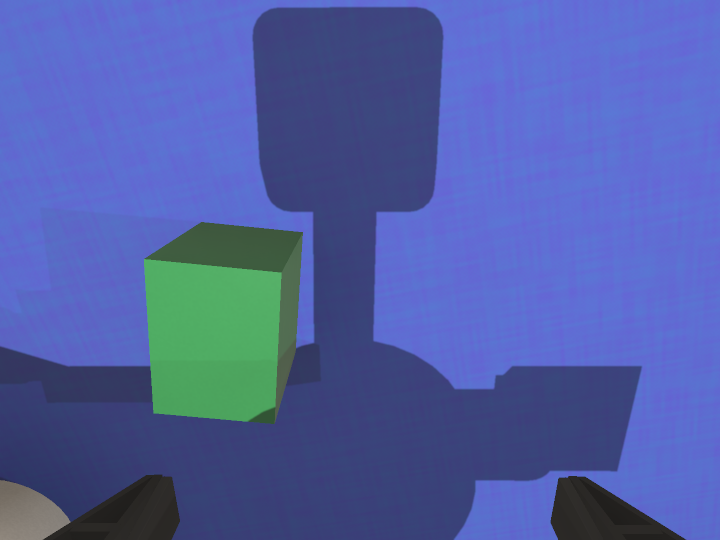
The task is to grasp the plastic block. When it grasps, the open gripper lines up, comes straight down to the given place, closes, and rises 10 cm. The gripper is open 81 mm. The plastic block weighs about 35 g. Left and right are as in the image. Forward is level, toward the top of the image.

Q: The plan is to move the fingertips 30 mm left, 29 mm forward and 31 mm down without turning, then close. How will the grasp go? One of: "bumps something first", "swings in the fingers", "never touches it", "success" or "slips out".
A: success

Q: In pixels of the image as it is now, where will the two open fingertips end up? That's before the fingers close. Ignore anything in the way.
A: (94, 312) and (403, 312)

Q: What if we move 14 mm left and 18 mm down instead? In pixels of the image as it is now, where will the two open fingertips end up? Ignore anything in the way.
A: (151, 439) and (468, 439)

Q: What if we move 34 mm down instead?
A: (224, 400) and (504, 401)

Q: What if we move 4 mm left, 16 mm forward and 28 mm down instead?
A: (197, 364) and (505, 364)
